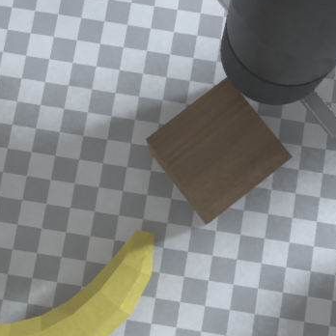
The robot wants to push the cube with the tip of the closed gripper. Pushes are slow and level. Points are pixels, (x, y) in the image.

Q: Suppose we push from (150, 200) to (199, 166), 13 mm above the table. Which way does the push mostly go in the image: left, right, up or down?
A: right

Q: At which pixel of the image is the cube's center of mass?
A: (216, 154)

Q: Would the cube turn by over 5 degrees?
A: No
